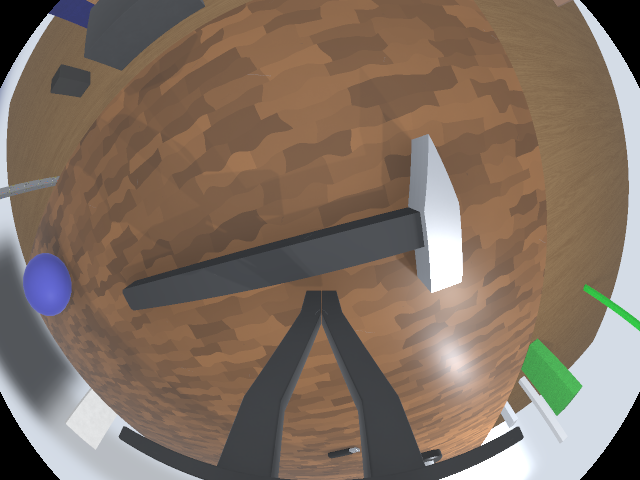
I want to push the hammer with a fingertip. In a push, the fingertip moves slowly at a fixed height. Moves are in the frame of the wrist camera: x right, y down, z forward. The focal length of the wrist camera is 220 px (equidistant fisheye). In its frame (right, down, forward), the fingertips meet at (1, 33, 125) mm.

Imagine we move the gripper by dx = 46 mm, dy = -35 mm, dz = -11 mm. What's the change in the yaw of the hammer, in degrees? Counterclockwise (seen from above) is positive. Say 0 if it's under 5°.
-15

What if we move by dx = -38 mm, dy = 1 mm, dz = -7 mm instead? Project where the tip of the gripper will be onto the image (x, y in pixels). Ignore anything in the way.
(255, 300)

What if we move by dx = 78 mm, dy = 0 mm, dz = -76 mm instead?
(533, 328)

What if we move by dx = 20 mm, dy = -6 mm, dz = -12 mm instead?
(358, 290)
